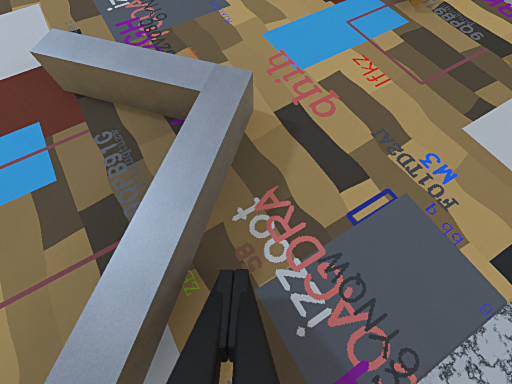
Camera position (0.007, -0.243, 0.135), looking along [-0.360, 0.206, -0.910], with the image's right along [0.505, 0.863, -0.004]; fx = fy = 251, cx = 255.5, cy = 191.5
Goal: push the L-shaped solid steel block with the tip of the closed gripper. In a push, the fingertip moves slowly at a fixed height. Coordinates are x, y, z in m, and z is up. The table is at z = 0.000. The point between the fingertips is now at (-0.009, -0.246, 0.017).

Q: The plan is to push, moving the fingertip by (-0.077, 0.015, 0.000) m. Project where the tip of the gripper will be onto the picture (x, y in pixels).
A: (193, 141)

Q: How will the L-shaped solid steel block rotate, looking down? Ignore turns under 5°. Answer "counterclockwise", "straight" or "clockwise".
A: straight

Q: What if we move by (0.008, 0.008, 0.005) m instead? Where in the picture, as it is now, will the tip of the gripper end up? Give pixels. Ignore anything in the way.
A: (259, 282)

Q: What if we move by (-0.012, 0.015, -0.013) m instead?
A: (251, 243)
